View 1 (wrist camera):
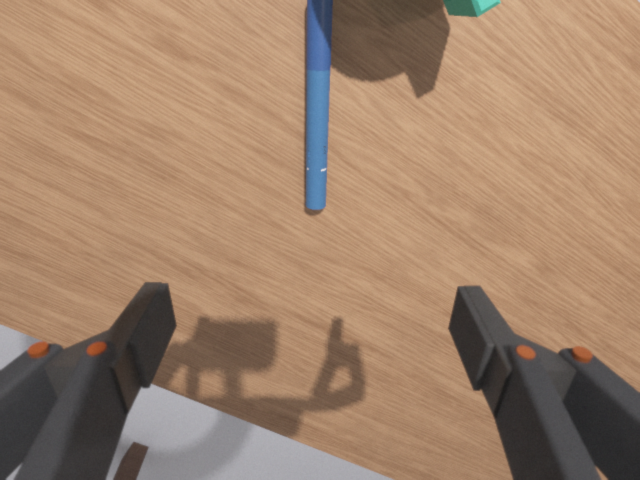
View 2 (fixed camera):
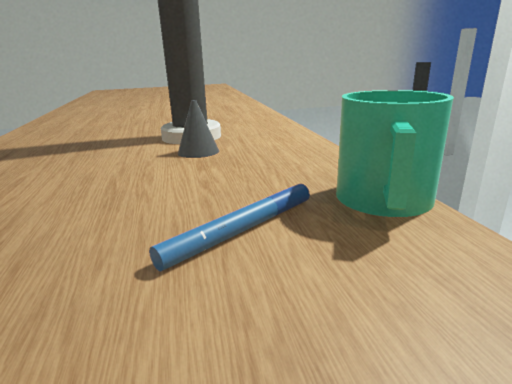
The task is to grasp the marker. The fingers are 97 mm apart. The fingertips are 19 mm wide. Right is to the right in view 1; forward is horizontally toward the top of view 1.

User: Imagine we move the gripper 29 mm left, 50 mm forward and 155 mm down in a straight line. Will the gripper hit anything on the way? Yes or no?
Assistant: No
